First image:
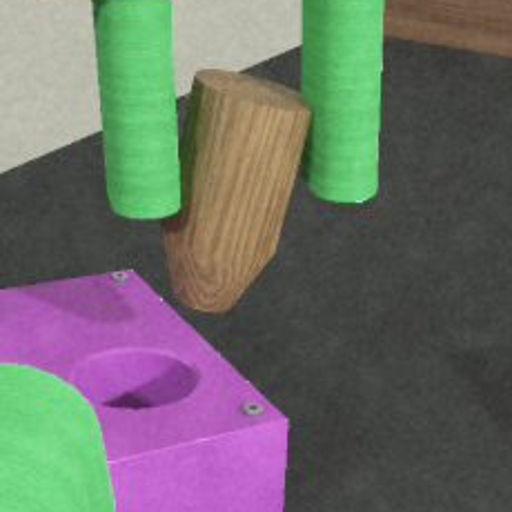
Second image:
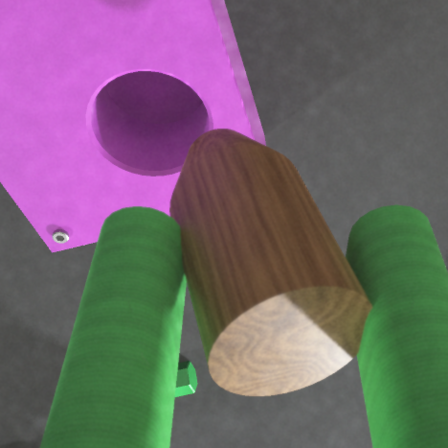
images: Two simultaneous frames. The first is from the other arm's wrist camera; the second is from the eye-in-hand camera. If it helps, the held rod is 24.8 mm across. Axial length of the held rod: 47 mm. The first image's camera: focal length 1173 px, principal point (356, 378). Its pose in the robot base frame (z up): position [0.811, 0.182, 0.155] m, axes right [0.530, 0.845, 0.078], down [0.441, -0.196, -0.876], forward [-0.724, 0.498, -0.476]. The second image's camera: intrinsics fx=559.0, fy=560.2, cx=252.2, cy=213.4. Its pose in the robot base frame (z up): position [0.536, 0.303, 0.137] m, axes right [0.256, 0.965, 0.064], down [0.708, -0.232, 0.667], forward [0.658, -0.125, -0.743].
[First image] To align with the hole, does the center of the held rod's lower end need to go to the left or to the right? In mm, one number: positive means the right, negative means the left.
-14

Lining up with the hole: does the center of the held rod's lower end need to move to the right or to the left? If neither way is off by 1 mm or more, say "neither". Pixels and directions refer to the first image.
Left

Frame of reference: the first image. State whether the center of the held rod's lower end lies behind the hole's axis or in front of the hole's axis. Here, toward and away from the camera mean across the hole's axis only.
Behind

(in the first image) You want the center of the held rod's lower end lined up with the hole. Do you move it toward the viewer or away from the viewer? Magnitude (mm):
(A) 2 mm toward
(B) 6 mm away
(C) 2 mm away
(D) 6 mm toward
D

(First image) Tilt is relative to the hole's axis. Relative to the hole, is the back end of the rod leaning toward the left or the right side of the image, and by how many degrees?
Toward the right side, 11.9 degrees

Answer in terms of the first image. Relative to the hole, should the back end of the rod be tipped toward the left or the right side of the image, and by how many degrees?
Toward the left side, 11.9 degrees

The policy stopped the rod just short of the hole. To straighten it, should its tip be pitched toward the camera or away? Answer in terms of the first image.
Its tip should be pitched away from the camera.
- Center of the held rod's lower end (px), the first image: (202, 299)
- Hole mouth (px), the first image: (135, 376)
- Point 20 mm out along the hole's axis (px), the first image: (134, 292)
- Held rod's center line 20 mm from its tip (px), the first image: (224, 214)
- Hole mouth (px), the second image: (150, 126)
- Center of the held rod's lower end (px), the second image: (218, 155)
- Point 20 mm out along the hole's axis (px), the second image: (143, 182)
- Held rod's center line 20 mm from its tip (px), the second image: (244, 220)
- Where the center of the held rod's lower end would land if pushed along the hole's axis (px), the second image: (217, 112)
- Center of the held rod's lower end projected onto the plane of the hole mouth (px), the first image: (201, 364)
